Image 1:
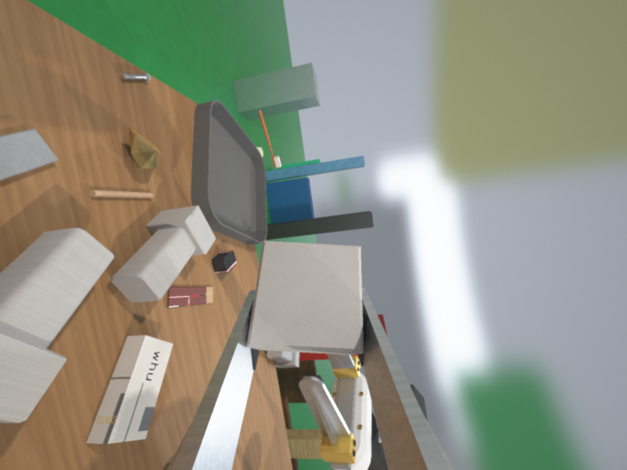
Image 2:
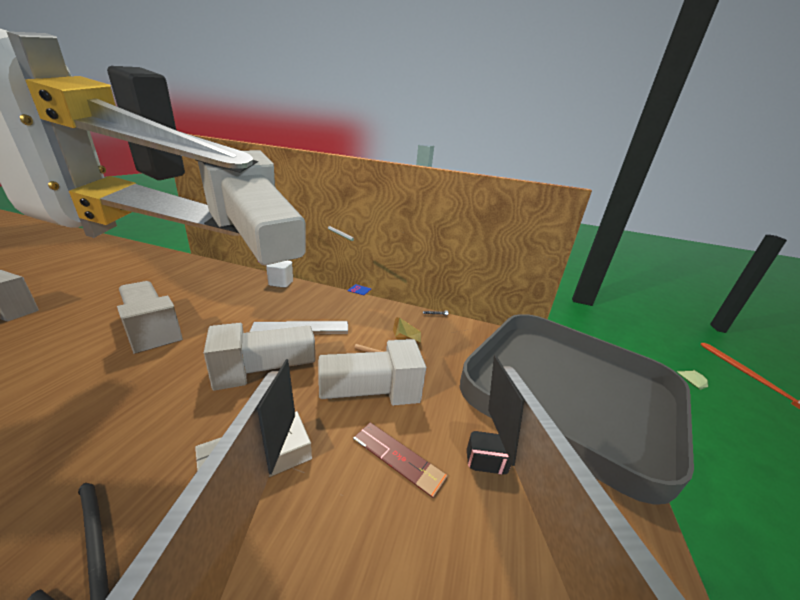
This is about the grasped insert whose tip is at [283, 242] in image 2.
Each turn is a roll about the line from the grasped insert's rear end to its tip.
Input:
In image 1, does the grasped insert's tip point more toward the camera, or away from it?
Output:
away
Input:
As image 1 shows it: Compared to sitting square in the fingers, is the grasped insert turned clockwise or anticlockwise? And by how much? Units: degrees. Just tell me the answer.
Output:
clockwise, 4°
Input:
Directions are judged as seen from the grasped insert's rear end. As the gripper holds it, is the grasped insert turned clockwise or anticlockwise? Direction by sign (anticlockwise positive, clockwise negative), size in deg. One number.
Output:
-4
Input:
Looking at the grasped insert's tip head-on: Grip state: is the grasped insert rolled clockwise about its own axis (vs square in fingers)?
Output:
no
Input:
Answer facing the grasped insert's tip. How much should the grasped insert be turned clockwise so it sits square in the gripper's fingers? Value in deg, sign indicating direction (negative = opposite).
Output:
+4
